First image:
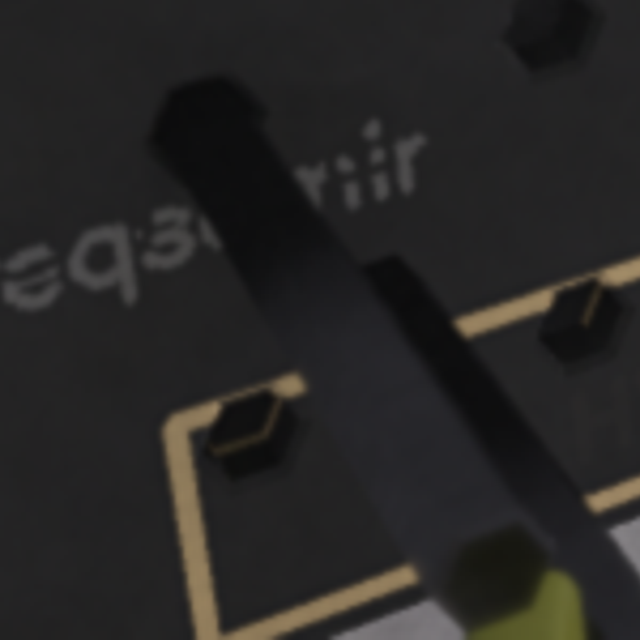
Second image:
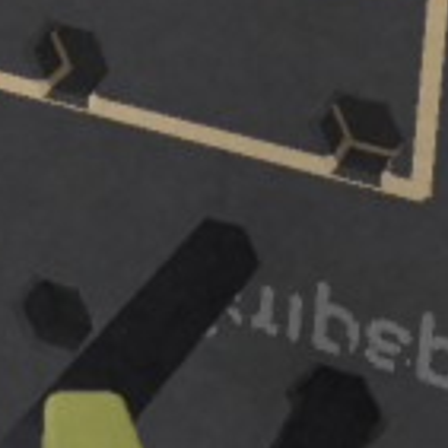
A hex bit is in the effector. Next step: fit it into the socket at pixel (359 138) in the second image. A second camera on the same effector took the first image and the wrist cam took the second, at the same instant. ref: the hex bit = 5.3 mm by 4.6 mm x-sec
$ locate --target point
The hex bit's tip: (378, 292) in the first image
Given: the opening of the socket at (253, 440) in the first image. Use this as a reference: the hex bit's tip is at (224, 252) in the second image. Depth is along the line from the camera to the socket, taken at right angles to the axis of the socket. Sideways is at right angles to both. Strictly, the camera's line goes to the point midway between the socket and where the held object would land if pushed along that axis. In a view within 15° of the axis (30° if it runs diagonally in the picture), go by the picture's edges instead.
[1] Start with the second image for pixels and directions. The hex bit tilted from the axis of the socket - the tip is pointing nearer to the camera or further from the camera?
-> Further
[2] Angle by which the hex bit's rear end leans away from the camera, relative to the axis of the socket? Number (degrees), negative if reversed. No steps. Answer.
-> -3
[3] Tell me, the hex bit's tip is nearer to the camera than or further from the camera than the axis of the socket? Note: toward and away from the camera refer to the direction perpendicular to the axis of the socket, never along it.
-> Further
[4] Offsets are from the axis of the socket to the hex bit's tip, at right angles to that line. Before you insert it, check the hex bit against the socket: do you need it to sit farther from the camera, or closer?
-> Closer
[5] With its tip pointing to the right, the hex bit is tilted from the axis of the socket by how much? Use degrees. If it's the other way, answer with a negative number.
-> 3
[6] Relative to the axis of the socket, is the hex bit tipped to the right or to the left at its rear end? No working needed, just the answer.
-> Left
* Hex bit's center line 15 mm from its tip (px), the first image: (479, 438)
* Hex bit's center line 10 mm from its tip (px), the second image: (168, 318)
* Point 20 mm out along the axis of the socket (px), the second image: (262, 286)
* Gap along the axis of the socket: 3.4 mm
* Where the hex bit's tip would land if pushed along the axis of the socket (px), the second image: (241, 229)
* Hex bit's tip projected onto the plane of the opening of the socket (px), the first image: (359, 265)
